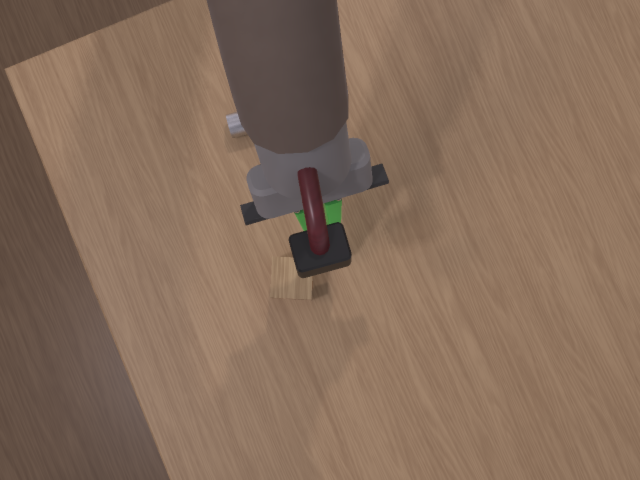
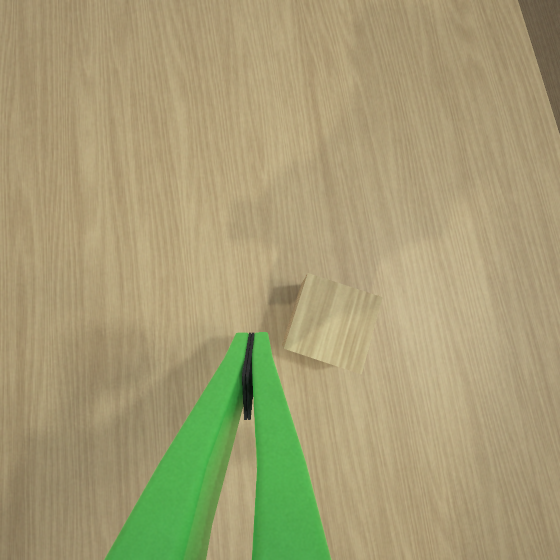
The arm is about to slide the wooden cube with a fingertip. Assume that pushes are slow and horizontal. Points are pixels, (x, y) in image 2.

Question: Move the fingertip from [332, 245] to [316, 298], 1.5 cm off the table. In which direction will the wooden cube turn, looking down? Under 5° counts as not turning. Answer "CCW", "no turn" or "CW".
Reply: CCW
